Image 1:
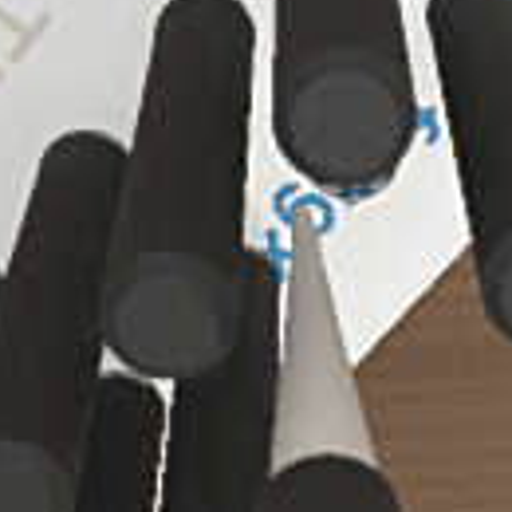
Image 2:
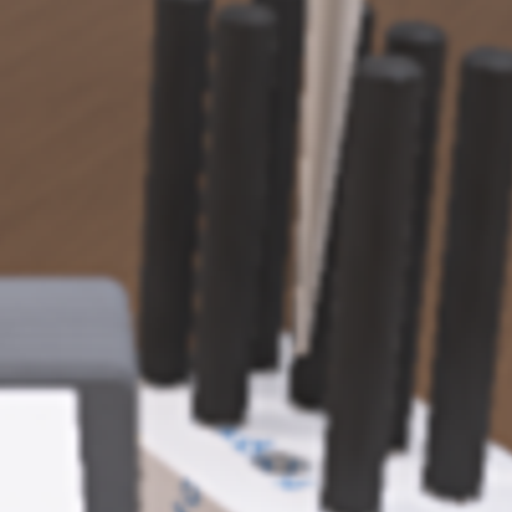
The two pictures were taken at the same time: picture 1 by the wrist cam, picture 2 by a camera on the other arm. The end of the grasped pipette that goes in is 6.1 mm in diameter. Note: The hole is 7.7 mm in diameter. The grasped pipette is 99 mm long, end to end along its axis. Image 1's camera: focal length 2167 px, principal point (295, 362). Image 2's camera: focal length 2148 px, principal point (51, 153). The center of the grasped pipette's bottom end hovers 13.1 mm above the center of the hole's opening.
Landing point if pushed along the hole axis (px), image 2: (292, 453)
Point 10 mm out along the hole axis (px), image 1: (354, 200)
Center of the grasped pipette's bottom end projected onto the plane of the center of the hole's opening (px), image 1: (302, 150)
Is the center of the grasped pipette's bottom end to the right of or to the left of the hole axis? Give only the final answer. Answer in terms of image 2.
Right
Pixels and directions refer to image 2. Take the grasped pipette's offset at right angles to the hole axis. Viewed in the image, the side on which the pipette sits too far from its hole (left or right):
Right
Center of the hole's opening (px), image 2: (281, 463)
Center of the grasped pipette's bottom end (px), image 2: (300, 352)
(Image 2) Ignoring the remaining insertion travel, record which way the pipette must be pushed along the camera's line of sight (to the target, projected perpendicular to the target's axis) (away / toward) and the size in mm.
Toward, 3.6 mm
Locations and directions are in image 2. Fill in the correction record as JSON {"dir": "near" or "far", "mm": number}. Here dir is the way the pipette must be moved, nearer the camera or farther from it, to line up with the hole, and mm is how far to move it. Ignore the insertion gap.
{"dir": "near", "mm": 3.6}
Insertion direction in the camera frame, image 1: [0.00, -0.42, 0.91]
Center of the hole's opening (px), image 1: (351, 154)
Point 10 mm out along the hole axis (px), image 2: (287, 385)
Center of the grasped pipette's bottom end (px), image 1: (302, 212)
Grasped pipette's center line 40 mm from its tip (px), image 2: (332, 27)
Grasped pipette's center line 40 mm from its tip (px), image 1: (322, 459)
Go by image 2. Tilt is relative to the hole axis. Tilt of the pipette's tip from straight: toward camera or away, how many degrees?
Away, 2°
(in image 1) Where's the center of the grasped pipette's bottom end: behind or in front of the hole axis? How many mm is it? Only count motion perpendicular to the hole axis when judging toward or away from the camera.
In front, 0.5 mm
